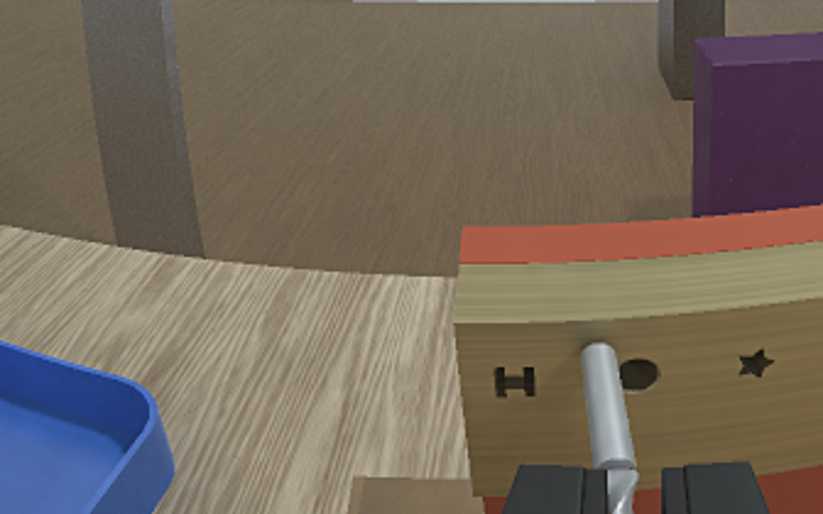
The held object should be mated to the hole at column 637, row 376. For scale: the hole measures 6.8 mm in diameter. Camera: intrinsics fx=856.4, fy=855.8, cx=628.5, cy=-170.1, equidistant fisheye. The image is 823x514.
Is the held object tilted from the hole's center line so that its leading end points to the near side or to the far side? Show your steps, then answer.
If it were straight, the held object would be seen about 36° from end-on
It's seen about 38° from end-on
Its tail end leans 38 - 36 = 2° to the far side, so its leading end points to the near side
Answer: Near side
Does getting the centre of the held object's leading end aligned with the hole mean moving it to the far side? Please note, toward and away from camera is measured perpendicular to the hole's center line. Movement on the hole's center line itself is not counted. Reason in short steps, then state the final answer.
Leading end at [597, 354], hole at [637, 376]
Gap along the axis ≈ 1.3 mm
Pushed straight in, it lands at [597, 349]
Its miss has a component of 33.5 px to the near side
Scale that way ≈ 4.85 px/mm
Offset = 33.5 / 4.85 = 6.9 mm
Answer: Yes
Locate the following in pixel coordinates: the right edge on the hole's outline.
[658, 372]
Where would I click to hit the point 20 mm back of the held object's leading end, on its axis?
[611, 440]
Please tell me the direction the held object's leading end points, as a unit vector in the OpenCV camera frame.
[-0.12, -0.06, 0.99]
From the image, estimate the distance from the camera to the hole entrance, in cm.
14.4 cm
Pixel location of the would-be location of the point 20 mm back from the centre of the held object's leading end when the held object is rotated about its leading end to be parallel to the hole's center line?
[612, 435]
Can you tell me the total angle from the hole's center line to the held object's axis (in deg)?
3
